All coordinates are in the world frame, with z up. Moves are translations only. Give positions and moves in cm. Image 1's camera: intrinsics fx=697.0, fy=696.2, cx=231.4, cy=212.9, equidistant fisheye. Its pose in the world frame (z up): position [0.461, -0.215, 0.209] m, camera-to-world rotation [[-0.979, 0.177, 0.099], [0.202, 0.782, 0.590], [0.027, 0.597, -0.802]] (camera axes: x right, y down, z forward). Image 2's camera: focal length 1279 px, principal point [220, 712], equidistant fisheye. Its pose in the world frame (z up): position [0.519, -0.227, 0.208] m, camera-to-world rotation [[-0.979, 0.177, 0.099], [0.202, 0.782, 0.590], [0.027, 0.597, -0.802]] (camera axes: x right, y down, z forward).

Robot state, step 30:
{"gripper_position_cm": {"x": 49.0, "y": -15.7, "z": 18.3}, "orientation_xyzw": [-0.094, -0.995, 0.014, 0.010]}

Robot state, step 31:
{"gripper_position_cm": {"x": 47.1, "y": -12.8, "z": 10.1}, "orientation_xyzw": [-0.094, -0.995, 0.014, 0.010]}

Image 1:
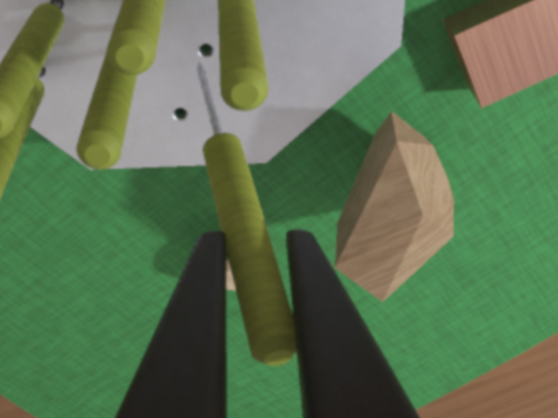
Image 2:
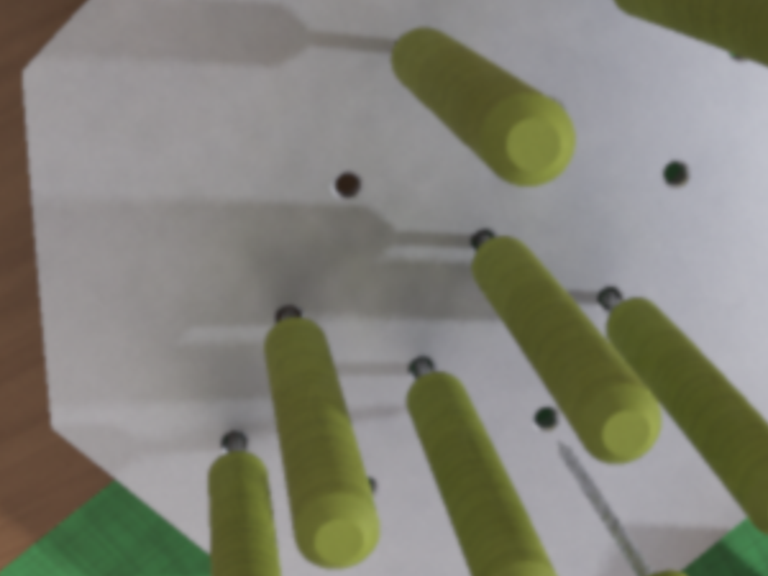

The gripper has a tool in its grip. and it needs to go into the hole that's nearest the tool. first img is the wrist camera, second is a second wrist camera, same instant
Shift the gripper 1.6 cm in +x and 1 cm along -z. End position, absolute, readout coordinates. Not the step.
{"x": 48.7, "y": -12.8, "z": 9.1}

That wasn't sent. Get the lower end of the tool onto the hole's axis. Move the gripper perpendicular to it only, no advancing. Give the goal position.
{"x": 47.0, "y": -12.6, "z": 10.1}
